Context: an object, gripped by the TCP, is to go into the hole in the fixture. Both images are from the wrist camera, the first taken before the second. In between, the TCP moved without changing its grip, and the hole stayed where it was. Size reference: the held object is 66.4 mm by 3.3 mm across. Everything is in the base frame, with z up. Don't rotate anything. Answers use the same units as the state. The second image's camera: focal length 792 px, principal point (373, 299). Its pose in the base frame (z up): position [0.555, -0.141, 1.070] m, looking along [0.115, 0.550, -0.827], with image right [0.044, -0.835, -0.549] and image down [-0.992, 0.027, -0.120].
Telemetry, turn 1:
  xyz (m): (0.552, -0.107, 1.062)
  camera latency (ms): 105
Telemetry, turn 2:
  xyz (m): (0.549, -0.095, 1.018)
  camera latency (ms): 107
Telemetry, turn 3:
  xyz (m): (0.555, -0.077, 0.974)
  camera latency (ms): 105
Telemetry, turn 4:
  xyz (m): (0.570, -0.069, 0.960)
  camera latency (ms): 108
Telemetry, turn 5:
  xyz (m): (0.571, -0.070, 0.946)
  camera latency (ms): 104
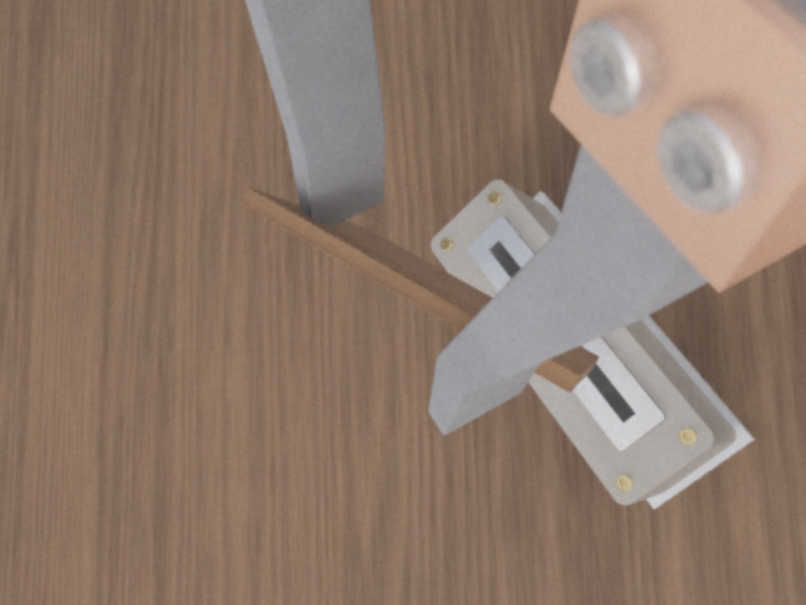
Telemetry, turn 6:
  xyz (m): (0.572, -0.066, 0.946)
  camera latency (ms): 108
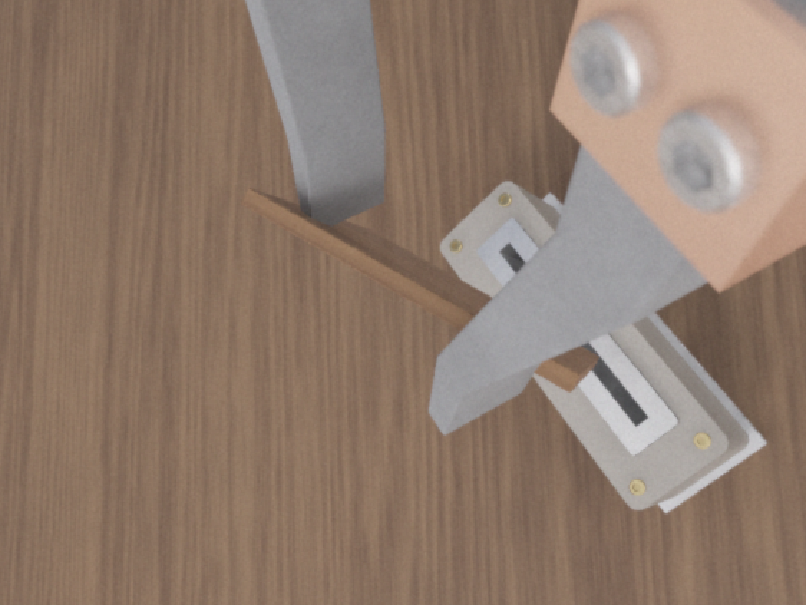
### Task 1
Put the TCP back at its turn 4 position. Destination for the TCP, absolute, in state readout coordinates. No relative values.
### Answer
(0.570, -0.069, 0.960)
